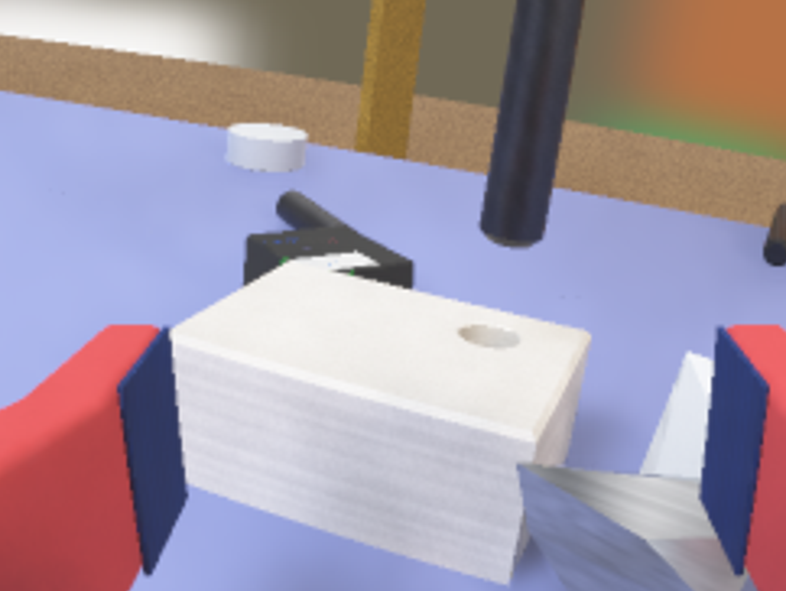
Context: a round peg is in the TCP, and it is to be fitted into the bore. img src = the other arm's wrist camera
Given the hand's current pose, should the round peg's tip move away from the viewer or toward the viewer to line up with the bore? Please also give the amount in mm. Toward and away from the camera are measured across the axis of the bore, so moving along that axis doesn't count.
Away, 9 mm
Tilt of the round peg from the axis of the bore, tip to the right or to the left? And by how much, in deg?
Left, 1°
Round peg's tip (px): x=509, y=241
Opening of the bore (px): x=489, y=335
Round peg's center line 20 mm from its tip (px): x=528, y=130
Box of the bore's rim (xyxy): [459, 323, 519, 347]
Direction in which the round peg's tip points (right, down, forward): [-0.15, 0.96, 0.25]
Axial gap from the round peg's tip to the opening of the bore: 22 mm
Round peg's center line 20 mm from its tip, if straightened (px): x=526, y=130
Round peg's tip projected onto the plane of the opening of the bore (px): x=491, y=354
